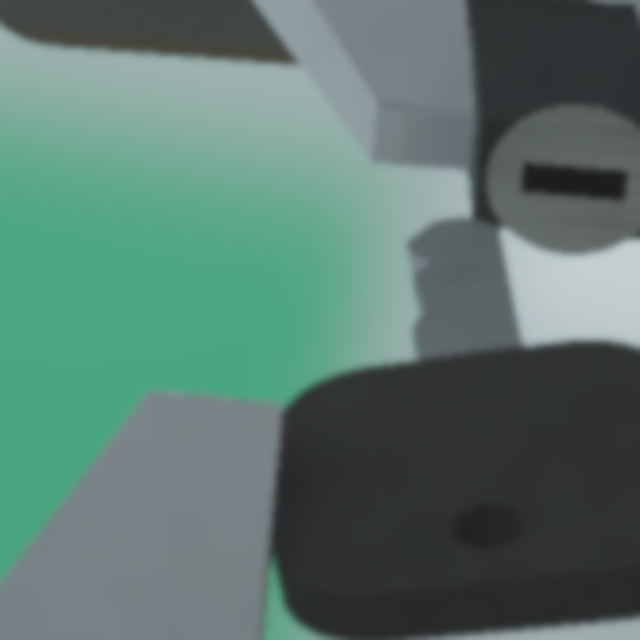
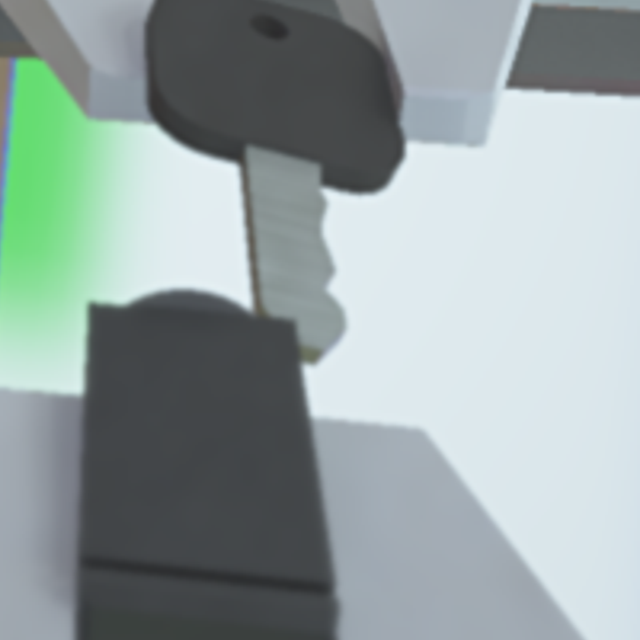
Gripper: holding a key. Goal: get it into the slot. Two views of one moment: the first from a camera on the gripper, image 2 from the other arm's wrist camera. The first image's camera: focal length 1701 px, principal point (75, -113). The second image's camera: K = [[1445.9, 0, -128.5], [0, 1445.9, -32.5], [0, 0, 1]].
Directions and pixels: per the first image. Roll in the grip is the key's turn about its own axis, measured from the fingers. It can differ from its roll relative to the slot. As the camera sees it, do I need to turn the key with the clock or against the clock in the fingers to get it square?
with
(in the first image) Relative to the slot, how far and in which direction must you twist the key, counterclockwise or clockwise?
Twist it 15° clockwise.
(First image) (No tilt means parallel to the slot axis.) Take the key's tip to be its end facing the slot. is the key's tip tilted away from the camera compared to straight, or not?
yes
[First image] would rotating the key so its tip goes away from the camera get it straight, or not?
no
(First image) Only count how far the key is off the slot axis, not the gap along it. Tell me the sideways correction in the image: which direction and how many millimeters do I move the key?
Right, 9.6 mm
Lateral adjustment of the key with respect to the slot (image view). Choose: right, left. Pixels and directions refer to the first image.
Right
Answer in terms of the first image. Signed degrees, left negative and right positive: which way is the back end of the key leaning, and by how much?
+2°
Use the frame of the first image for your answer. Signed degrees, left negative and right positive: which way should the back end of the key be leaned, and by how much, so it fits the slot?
-2°
